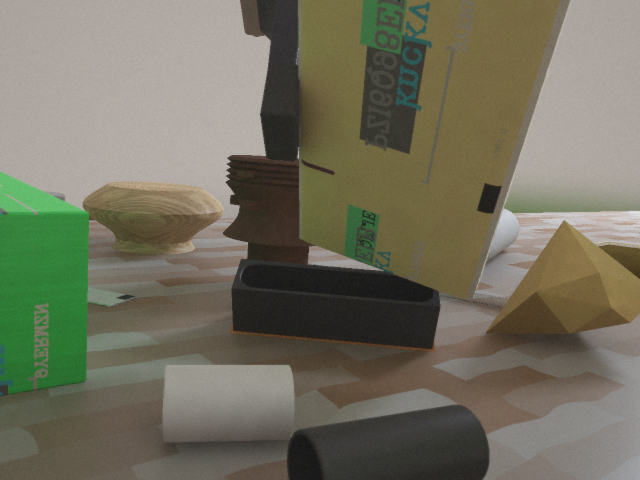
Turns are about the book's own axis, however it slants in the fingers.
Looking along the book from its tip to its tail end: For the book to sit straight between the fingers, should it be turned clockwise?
yes
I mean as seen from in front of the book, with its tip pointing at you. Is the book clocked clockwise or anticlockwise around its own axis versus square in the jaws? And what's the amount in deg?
anticlockwise, 20°
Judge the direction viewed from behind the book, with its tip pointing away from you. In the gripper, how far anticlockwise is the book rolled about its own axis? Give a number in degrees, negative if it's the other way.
-20
